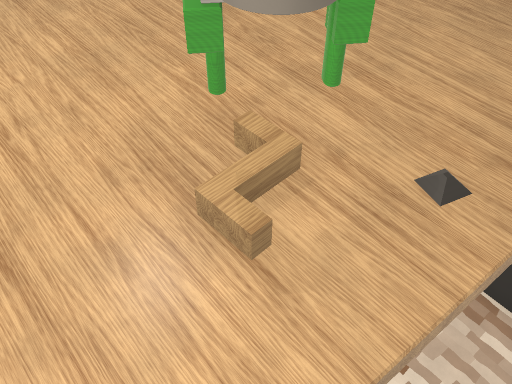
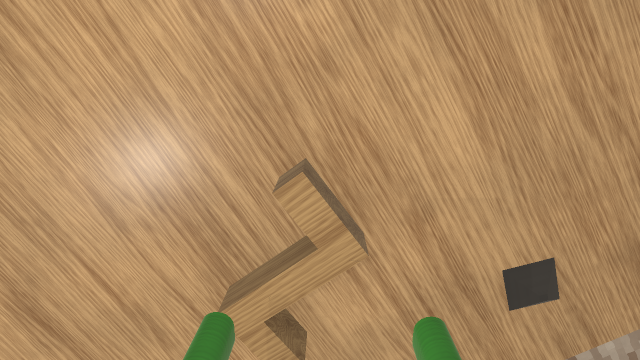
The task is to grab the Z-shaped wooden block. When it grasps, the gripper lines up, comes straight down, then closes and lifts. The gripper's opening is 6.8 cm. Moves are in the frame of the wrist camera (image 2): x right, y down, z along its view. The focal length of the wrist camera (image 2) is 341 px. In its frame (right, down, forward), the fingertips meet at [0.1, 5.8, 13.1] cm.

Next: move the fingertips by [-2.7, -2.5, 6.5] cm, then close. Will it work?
No

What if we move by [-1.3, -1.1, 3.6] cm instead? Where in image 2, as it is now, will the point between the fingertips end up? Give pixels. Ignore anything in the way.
[296, 277]

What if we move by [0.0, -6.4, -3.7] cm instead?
[324, 158]

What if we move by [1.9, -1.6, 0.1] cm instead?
[373, 289]

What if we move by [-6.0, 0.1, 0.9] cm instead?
[177, 324]

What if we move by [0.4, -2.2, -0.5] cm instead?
[333, 279]

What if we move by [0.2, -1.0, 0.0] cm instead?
[328, 304]

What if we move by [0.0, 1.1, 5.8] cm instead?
[322, 304]

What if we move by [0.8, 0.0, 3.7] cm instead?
[338, 298]
